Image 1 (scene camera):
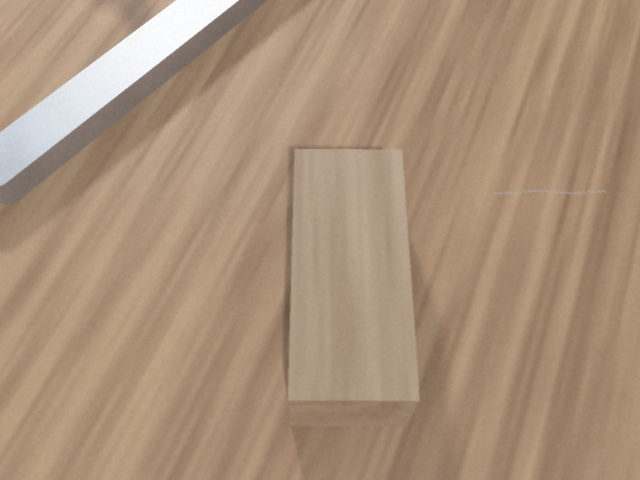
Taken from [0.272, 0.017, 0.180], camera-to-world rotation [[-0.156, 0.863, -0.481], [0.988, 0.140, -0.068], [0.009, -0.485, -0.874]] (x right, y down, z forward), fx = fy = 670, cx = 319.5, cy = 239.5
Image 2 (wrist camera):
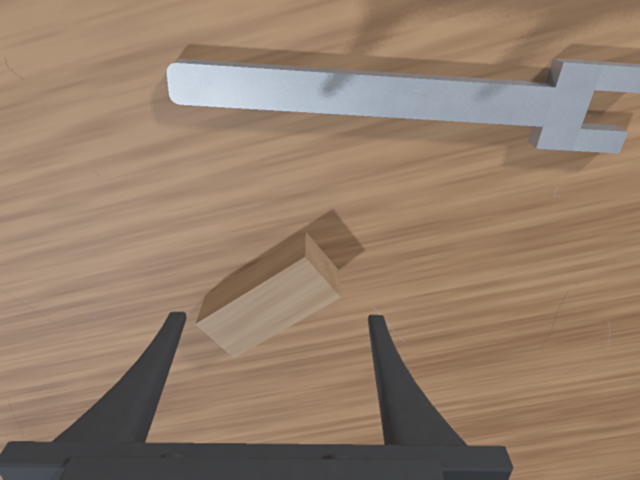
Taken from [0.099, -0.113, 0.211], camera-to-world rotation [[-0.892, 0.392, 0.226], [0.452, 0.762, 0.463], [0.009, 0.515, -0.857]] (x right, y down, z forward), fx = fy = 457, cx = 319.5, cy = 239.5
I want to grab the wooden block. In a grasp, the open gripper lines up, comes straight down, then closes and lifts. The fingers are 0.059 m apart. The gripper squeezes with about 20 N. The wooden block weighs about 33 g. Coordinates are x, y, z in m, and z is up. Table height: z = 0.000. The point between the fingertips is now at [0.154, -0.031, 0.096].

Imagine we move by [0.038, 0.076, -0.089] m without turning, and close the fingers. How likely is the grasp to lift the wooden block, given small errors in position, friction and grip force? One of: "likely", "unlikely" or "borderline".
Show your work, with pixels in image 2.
Open fingertips: [245, 327] and [346, 329]
Their height above the table: 0.007 m
Way in: a finger hits the wooden block at [240, 346].
Answer: unlikely

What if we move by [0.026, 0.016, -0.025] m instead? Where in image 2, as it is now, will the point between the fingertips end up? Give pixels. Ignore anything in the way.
[246, 325]

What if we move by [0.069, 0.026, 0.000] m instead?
[155, 426]

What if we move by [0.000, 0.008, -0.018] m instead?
[291, 298]

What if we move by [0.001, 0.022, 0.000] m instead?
[307, 361]
